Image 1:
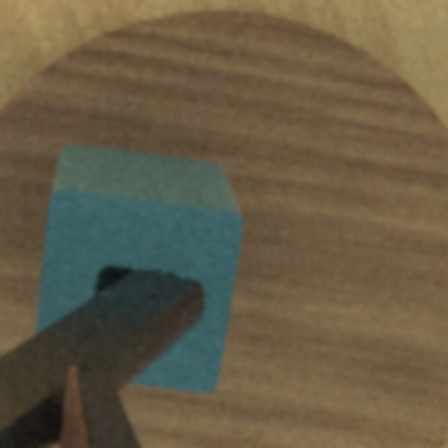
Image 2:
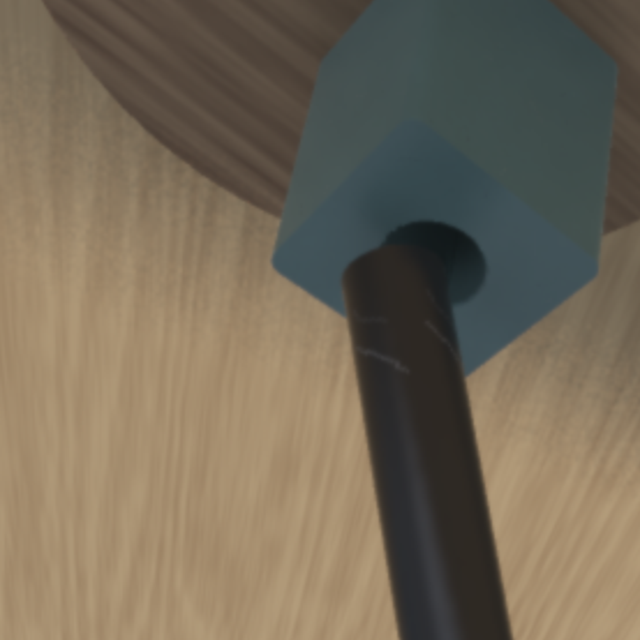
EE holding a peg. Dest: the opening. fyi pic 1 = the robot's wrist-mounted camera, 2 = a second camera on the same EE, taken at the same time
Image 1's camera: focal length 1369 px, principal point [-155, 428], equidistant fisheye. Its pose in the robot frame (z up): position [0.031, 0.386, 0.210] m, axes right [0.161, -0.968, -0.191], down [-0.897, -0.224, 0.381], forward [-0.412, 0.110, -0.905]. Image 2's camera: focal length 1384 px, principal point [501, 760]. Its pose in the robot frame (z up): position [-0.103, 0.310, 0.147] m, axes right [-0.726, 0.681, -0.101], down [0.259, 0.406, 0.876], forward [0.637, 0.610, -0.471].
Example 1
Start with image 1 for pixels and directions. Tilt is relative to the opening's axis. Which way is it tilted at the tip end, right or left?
right
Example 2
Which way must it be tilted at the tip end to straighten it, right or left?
left
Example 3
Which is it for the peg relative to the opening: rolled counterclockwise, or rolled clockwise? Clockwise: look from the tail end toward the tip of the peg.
Counterclockwise
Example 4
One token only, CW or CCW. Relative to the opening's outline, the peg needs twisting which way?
CW
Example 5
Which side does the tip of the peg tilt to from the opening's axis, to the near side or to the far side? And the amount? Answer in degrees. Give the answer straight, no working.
4 degrees to the far side
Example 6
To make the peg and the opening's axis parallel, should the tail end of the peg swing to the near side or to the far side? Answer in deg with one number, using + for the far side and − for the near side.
4
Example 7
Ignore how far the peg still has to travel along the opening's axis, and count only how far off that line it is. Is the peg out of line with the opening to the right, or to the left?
right
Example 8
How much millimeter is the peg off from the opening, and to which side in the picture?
3.8 mm to the right
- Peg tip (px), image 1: [165, 297]
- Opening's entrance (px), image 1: [136, 293]
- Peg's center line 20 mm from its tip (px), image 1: [111, 337]
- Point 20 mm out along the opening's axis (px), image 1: [137, 341]
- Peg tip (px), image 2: [393, 277]
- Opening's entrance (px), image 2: [432, 266]
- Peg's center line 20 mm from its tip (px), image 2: [423, 453]
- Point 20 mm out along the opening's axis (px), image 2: [407, 411]
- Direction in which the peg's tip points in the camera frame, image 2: [-0.17, -0.95, 0.26]
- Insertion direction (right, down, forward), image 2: [0.10, -0.88, 0.47]
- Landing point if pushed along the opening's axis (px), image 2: [398, 251]
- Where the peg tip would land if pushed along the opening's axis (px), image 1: [164, 289]
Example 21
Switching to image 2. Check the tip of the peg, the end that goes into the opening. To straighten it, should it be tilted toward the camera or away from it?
Away from it
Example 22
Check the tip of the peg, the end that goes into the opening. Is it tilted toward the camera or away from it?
Toward the camera
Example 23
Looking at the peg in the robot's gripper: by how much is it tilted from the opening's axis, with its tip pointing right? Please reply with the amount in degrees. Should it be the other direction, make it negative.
-18
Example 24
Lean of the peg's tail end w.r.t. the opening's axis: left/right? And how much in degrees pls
18 degrees right
